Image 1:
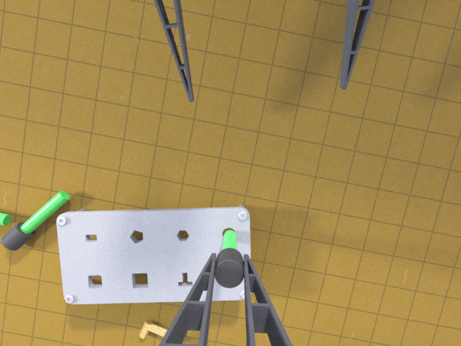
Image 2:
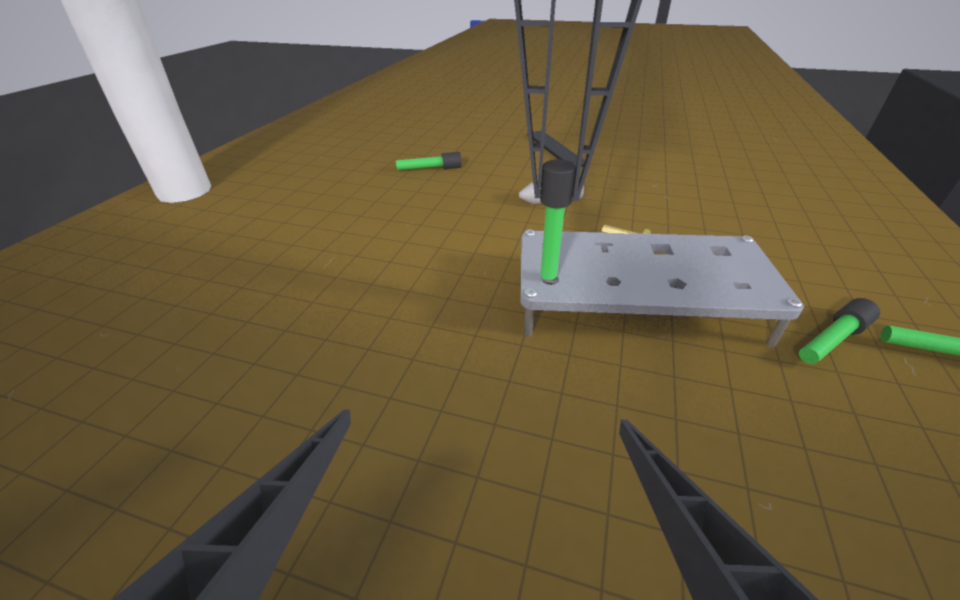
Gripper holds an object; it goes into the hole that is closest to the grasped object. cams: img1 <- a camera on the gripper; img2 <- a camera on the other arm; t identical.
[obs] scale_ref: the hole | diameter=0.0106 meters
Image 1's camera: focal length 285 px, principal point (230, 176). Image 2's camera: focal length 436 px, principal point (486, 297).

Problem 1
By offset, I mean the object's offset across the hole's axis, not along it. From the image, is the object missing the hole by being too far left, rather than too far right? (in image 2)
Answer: Yes
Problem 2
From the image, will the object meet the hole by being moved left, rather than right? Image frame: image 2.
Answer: No
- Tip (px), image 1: (230, 236)
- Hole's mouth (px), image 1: (228, 234)
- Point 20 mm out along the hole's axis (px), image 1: (228, 243)
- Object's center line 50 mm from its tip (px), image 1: (229, 262)
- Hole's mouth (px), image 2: (550, 279)
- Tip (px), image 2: (548, 274)
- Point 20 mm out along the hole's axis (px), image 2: (553, 250)
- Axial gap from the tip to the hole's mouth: 3 mm
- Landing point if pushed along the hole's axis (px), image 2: (548, 278)
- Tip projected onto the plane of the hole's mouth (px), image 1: (230, 235)
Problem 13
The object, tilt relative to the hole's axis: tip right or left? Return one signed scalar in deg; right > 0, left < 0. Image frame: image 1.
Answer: 0
